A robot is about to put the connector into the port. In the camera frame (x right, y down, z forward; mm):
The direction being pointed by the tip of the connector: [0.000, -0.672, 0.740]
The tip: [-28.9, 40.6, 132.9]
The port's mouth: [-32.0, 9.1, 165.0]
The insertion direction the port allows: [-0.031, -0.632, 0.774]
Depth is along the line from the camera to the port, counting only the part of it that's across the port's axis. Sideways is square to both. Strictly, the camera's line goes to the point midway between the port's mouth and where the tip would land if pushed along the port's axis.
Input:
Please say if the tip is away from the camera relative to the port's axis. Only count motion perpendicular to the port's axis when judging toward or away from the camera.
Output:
yes

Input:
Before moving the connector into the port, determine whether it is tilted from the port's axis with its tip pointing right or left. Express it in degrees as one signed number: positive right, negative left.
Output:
1

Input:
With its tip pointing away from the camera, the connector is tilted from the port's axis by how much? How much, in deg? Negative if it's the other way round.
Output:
-3
